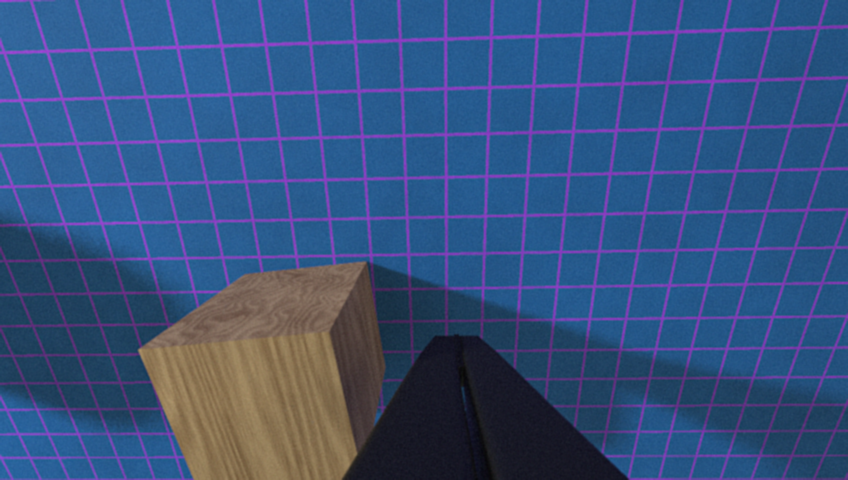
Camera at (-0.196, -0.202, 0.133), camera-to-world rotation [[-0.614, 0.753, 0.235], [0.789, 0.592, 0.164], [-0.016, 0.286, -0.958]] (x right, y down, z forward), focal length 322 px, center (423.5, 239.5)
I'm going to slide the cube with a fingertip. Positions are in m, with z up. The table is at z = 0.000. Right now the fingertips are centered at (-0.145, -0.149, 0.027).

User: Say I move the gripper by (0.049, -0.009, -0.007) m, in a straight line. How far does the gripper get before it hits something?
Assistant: About 0.019 m

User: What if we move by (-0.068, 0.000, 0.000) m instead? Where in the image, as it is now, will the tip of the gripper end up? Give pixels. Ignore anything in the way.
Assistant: (585, 205)
